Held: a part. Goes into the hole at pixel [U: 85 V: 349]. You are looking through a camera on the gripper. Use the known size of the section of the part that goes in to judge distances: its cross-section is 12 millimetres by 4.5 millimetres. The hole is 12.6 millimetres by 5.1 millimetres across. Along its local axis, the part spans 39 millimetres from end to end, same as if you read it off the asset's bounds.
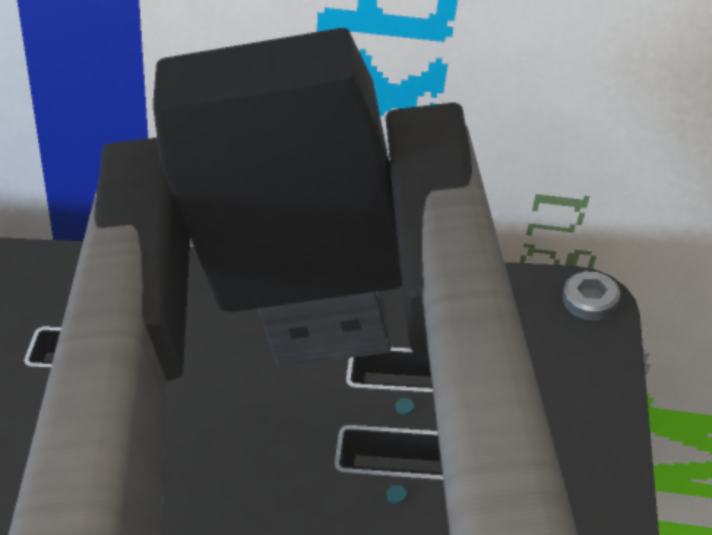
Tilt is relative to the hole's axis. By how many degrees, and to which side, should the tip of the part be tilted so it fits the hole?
8° to the left
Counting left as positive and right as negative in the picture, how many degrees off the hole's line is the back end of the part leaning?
8°
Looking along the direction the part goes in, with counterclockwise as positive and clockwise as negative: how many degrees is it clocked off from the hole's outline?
9°
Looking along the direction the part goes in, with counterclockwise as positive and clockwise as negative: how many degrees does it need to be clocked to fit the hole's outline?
-9°
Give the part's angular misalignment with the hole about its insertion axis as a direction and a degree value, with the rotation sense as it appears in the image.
anticlockwise 9 deg
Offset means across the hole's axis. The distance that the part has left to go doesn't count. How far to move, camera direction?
13.7 mm away from the camera.
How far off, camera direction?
13.7 mm too close to the camera.
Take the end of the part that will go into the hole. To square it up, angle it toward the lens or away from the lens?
Toward the lens
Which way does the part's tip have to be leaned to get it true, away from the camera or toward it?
Toward
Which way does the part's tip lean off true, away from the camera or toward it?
Away
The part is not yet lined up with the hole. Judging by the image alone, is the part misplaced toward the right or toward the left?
Toward the right
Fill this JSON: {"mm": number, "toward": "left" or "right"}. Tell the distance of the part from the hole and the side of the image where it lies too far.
{"mm": 27.0, "toward": "right"}
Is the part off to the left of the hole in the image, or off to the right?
It's off to the right.
